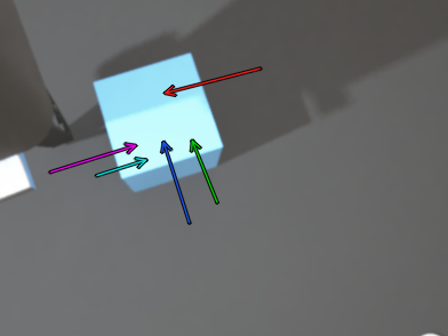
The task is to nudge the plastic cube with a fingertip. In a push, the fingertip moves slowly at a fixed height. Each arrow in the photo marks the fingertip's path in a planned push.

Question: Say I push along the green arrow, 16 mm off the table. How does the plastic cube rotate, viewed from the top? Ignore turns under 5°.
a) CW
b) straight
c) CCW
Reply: c
